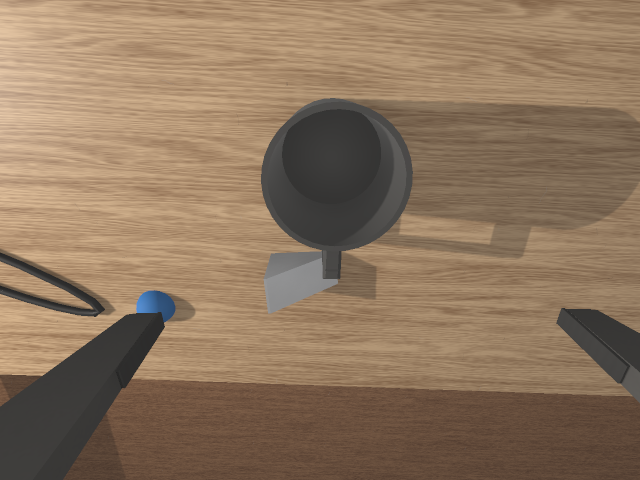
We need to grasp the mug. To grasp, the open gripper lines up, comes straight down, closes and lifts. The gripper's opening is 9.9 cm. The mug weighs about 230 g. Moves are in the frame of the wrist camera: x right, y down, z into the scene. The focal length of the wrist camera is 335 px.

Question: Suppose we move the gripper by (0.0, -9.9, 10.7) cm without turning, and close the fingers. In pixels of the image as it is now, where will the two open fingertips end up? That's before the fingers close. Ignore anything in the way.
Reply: (251, 100) and (425, 98)

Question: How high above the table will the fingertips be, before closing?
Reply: 6.1 cm

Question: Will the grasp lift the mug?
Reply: No.

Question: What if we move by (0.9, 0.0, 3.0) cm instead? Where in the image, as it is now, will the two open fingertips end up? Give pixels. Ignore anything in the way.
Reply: (231, 298) and (522, 295)

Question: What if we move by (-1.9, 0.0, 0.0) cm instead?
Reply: (88, 319) and (483, 315)

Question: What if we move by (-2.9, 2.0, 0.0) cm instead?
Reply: (48, 397) and (443, 393)

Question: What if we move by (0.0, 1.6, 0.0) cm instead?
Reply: (163, 383) and (558, 379)

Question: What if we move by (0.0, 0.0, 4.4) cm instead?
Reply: (217, 291) and (476, 289)

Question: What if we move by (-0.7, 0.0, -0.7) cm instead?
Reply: (120, 327) and (549, 322)

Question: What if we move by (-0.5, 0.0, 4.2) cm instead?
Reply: (202, 292) and (465, 290)

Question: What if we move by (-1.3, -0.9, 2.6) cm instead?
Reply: (161, 272) and (461, 269)
